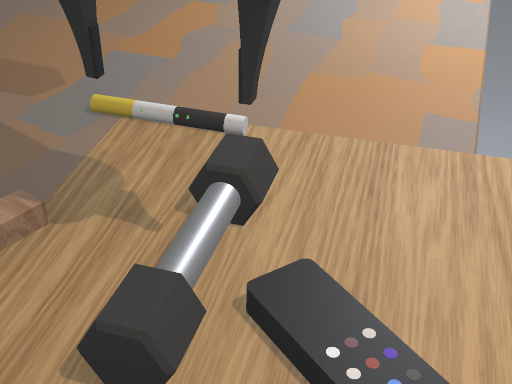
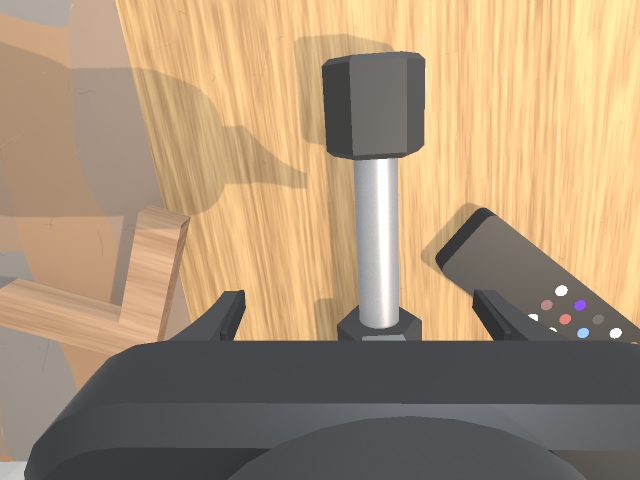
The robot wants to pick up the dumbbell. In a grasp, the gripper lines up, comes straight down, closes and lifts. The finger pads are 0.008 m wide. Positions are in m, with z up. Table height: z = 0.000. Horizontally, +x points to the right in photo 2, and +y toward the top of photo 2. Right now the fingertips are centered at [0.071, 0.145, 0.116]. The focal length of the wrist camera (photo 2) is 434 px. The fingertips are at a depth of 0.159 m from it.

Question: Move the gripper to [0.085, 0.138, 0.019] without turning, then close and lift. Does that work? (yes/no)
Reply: yes

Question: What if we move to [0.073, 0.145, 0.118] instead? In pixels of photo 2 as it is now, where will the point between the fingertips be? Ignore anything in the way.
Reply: [363, 301]

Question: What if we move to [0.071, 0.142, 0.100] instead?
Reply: [355, 287]

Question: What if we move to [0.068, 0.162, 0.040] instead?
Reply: [342, 203]

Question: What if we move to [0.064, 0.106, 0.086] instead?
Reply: [336, 346]
